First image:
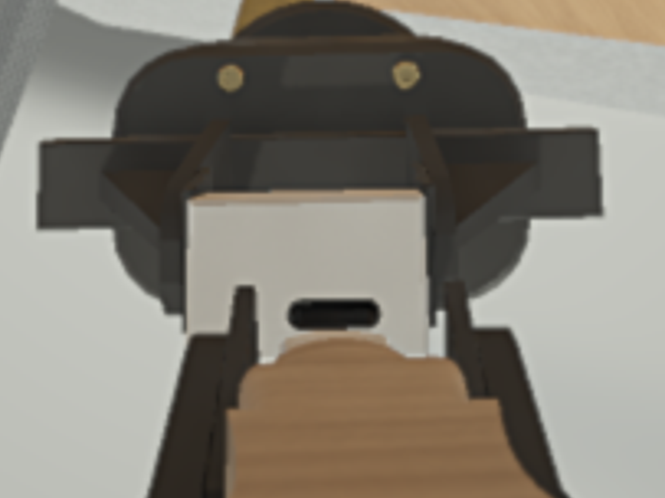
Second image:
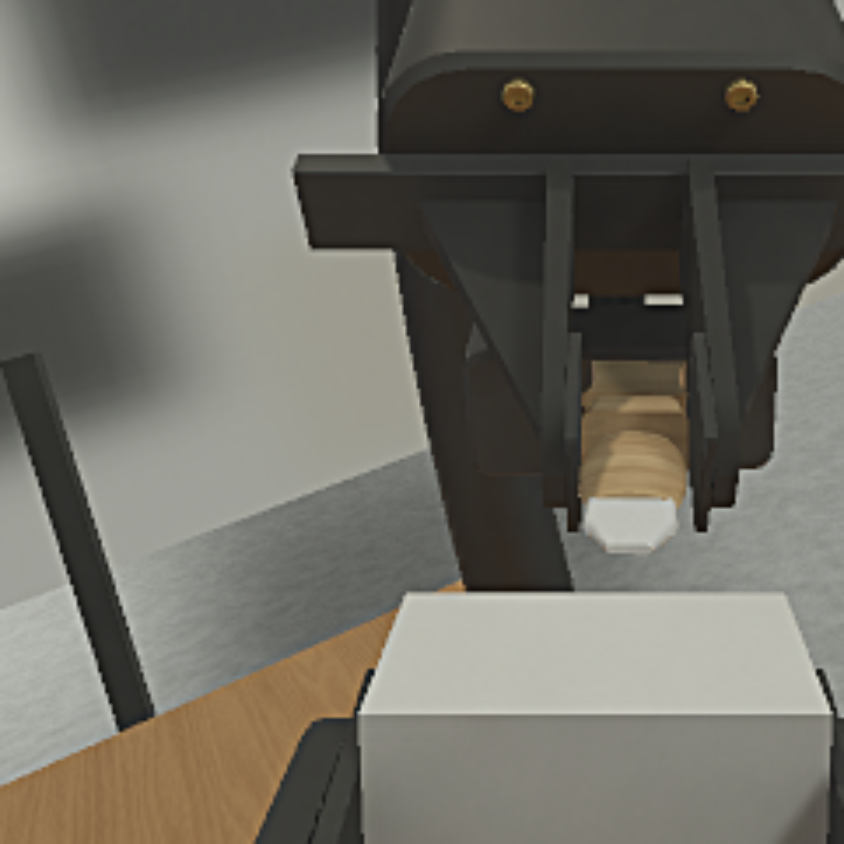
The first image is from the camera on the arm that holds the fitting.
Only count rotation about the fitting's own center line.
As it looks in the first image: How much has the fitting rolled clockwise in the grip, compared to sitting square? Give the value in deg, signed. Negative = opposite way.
0
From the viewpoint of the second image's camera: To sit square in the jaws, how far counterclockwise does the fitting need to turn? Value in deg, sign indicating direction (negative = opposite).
0
